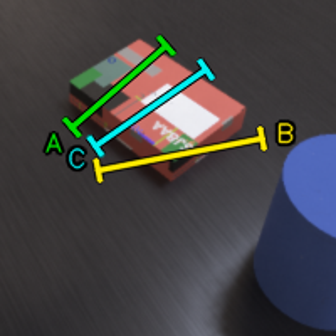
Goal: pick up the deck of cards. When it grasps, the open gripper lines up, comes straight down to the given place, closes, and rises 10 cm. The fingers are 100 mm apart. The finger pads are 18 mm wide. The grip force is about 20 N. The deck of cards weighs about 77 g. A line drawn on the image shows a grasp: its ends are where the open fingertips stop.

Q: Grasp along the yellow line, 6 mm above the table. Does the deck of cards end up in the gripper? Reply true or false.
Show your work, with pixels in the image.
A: Open fingertips: (98, 170) and (262, 138)
Way in: clear.
The fingers overlap it by 12 mm from their tips.
They meet a corner or a slope.
That's too steep for friction to hold.
Answer: false
